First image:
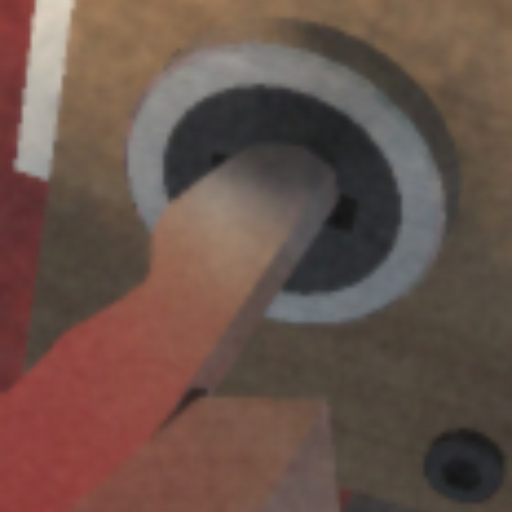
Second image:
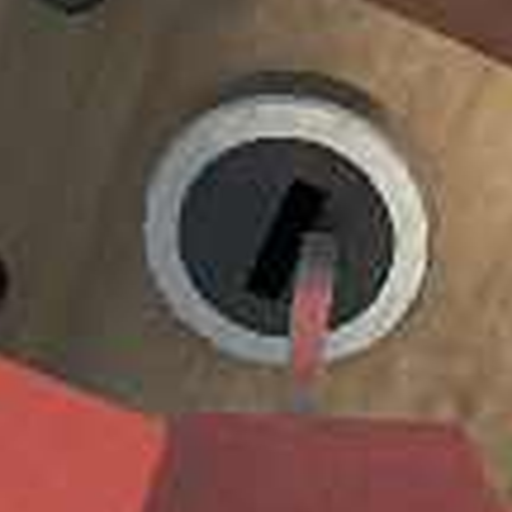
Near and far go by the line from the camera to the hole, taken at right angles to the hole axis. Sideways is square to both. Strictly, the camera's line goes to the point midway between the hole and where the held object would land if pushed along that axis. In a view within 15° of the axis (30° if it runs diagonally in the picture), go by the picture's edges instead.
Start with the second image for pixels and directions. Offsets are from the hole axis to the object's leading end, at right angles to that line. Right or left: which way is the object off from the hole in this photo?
It's off to the right.

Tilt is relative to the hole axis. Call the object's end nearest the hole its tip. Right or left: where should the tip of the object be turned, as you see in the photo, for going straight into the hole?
right

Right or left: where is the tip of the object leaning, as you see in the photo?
left

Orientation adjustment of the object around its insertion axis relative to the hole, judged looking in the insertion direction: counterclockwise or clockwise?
clockwise

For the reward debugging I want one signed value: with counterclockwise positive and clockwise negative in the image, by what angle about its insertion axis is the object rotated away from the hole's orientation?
18°

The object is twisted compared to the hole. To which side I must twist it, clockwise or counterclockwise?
Clockwise
